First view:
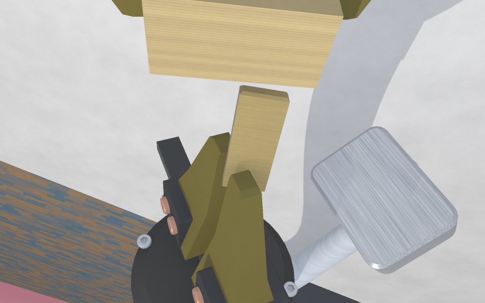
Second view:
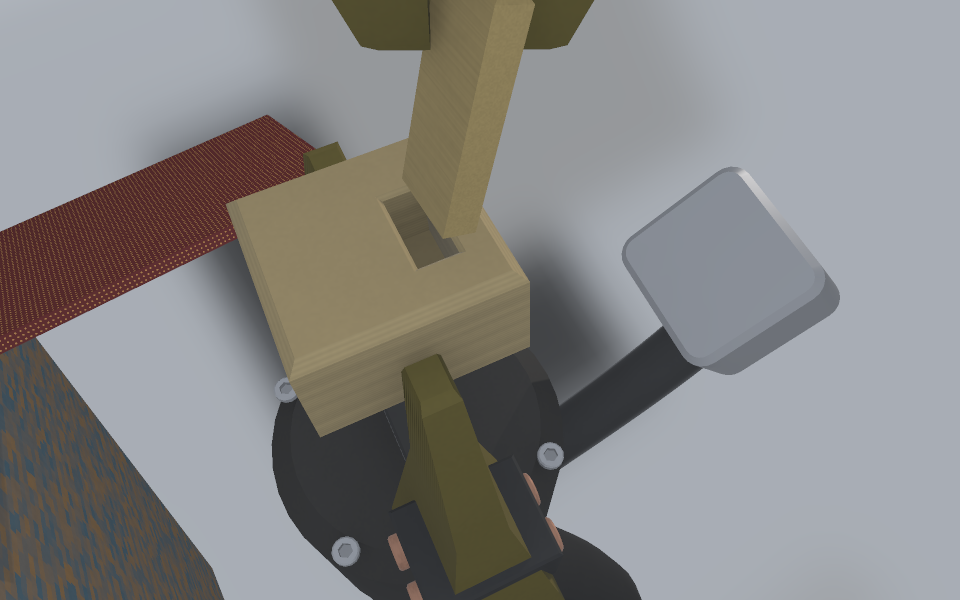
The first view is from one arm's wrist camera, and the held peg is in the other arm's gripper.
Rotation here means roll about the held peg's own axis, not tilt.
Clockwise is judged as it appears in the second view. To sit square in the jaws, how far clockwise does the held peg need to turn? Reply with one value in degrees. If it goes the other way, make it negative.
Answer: +27.0

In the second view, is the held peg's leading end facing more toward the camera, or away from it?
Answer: away

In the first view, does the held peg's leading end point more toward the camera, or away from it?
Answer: toward
